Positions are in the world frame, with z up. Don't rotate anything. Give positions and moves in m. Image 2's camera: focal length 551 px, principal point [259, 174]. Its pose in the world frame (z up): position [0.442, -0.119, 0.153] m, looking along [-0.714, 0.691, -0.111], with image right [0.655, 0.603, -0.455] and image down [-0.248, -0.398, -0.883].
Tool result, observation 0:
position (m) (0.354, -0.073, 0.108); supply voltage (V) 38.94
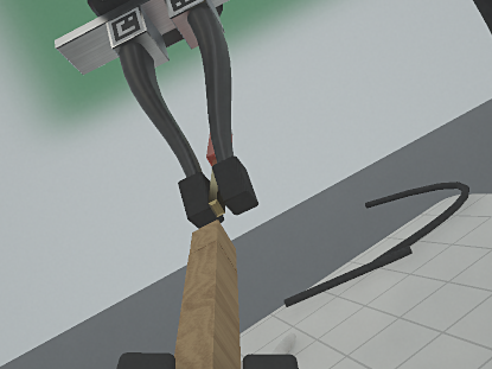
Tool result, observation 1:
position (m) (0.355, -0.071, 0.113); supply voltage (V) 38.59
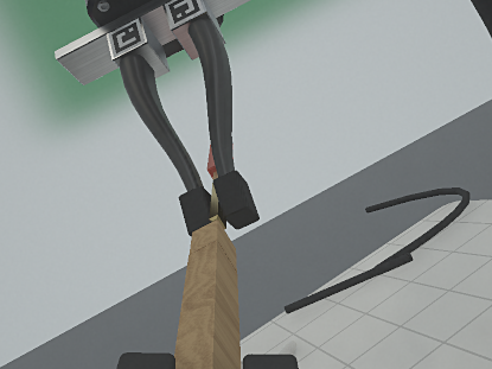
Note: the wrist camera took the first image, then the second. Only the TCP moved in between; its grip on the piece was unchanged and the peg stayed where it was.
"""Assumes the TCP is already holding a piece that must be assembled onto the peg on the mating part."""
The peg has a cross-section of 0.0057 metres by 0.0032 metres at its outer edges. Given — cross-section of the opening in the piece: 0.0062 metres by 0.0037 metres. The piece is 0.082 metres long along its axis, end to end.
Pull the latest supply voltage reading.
38.59 V
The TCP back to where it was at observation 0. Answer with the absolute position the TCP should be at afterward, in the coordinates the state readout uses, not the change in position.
(0.354, -0.073, 0.108)
